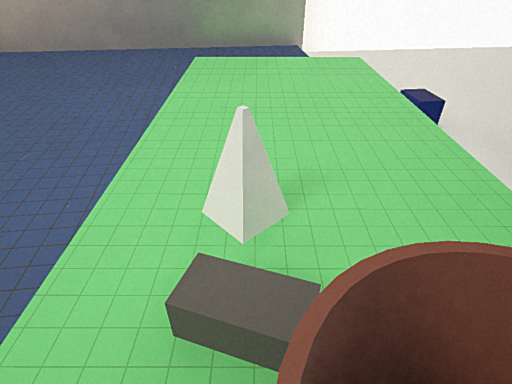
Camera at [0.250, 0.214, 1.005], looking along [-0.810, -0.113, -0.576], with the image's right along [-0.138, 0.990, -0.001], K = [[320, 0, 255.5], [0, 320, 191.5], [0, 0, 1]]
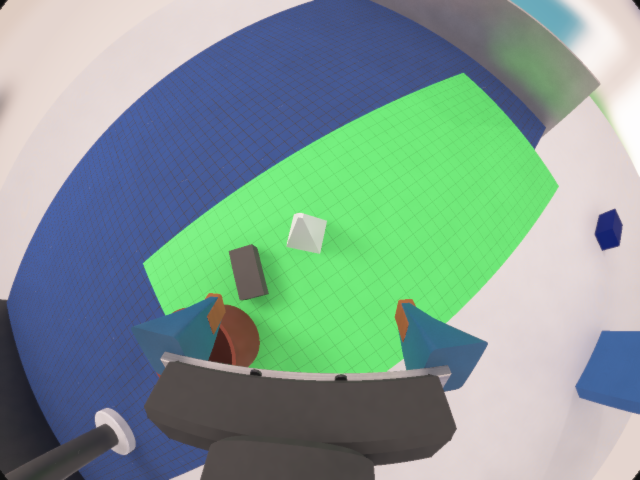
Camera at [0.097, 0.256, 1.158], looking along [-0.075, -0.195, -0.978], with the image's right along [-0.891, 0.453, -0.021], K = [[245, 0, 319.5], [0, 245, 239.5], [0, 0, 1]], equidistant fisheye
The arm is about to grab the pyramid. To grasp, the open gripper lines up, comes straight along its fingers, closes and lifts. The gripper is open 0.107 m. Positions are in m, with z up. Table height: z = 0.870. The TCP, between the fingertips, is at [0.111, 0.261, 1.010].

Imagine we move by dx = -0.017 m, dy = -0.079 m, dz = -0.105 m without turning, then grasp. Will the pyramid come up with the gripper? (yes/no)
yes
